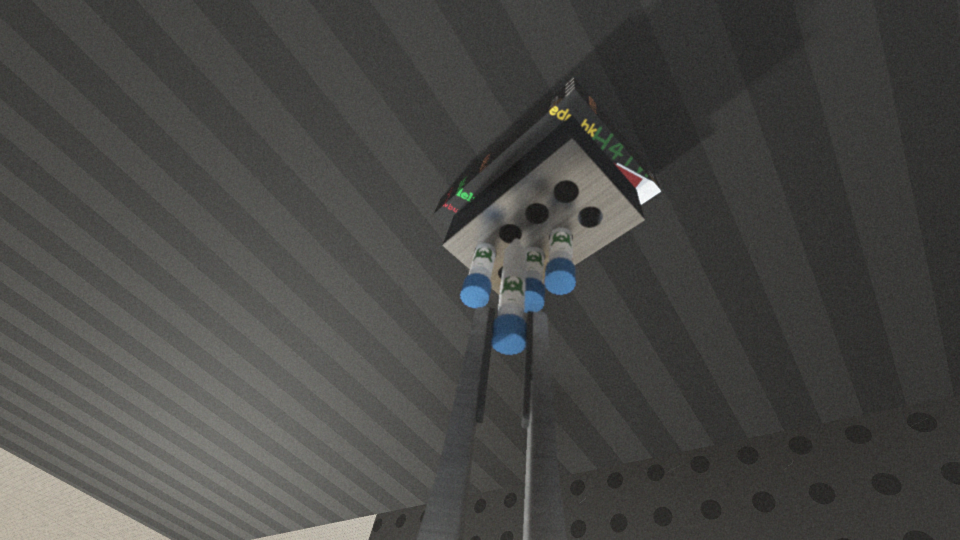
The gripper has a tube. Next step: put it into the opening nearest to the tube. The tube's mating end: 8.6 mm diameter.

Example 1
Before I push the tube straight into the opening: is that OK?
Not yet. Swing the tube's back end 3° left and 5° to the near side, pivoting on its leading end. Shift the tube 3.0 mm left. Then slide it straight in.
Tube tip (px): [516, 240]
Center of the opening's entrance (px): [510, 233]
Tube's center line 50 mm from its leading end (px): [508, 339]
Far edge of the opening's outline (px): [508, 243]
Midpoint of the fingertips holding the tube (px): [510, 314]
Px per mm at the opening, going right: 2.5
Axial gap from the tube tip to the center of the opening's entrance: 4.2 mm
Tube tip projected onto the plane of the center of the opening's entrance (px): [517, 235]
